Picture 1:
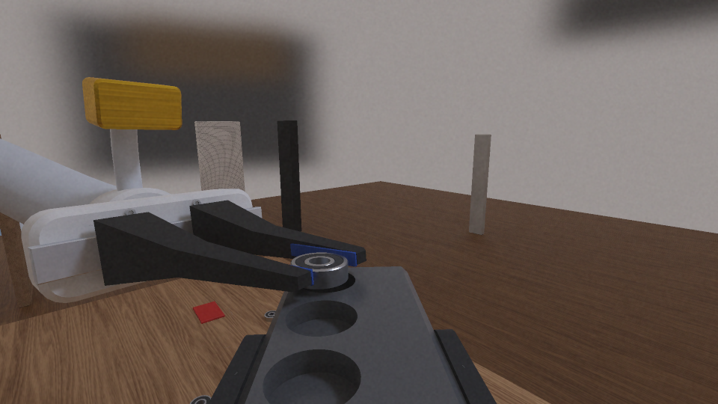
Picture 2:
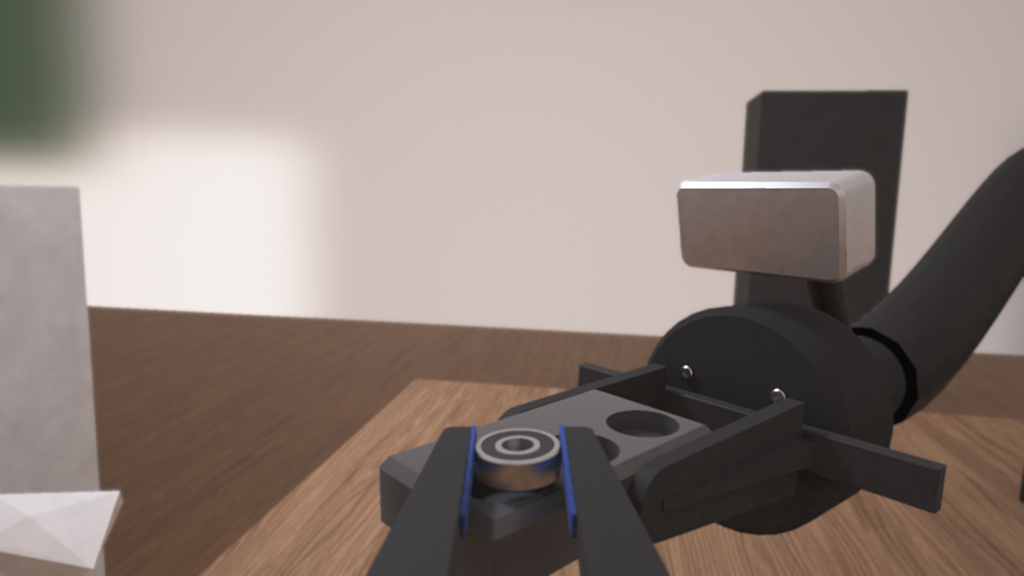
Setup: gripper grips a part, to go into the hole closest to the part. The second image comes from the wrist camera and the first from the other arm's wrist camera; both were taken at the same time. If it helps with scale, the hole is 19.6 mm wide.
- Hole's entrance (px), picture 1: [326, 280]
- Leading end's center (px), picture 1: [319, 277]
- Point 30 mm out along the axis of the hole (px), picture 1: [324, 193]
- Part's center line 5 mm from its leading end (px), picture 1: [319, 263]
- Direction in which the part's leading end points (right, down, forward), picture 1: [-0.01, 0.99, 0.16]
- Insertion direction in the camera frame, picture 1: [0.01, 0.98, 0.18]
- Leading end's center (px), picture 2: [518, 470]
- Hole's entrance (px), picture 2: [502, 480]
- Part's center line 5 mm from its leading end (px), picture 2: [517, 448]
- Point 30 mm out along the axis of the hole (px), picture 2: [501, 346]
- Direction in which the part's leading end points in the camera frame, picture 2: [0.03, 0.99, 0.15]
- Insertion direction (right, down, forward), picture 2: [0.00, 0.99, 0.15]
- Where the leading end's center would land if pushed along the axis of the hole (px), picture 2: [518, 479]
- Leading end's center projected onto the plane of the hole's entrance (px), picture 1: [319, 284]
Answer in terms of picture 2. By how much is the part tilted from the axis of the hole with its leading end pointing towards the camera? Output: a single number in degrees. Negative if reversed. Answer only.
0
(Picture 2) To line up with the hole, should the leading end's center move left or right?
Left
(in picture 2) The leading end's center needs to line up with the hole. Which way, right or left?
Left
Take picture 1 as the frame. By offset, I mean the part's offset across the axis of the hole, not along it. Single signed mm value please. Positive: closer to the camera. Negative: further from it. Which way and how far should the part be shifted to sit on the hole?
-3
